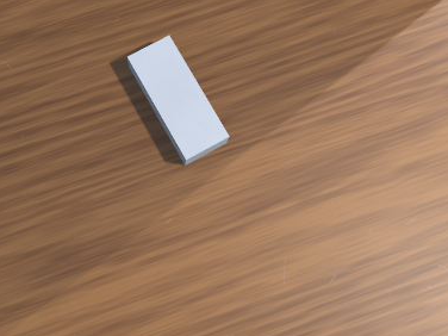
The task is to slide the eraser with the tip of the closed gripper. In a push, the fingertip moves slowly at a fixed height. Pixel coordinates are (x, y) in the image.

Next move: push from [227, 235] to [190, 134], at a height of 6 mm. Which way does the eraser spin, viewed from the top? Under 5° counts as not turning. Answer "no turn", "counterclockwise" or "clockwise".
no turn
